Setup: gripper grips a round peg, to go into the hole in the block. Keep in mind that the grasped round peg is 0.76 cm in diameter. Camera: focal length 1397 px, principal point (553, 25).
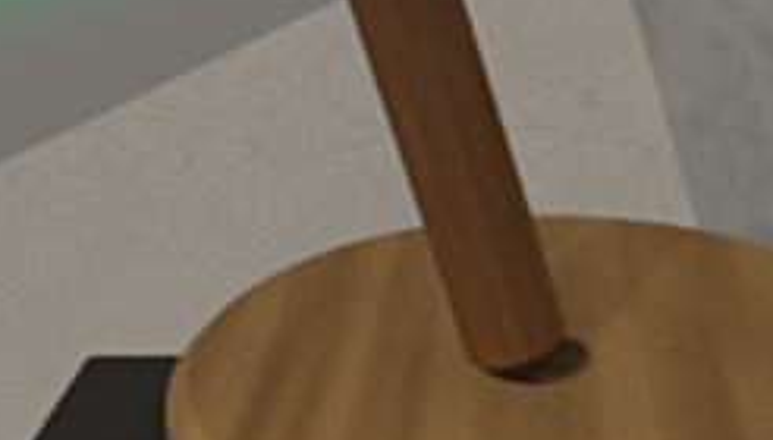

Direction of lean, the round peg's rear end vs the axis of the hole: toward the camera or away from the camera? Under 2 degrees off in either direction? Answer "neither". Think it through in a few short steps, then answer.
If it were straight, the round peg would be seen about 65° from end-on
It's seen about 64° from end-on
Its rear end leans 65 - 64 = 1° toward the camera, so its leading end points away from the camera
So: neither
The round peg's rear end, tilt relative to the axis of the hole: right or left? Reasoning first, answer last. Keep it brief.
Leading end at (516, 340)
20 mm back along its center line: (434, 86)
If it were straight, that would be at (514, 73)
The difference has a component of 80.4 px left
At about 14.42 px/mm, that's 80.4 / 14.42 = 5.6 mm
Its rear end leans asin(5.6 / 20) = 16° that way, so its leading end points right
So: Left
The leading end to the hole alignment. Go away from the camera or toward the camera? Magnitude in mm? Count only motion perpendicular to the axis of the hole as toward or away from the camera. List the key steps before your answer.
Leading end at (516, 340), hole at (535, 357)
Gap along the axis ≈ 1.2 mm
Pushed straight in, it lands at (516, 354)
Its miss has a component of 2.8 px away from the camera
Scale that way ≈ 6.19 px/mm
Offset = 2.8 / 6.19 = 0.5 mm
So: Toward, 0.5 mm
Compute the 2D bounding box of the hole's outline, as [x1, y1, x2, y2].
[477, 332, 592, 384]
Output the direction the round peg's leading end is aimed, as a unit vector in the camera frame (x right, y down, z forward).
[0.28, 0.93, 0.24]
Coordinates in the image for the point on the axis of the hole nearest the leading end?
(535, 342)
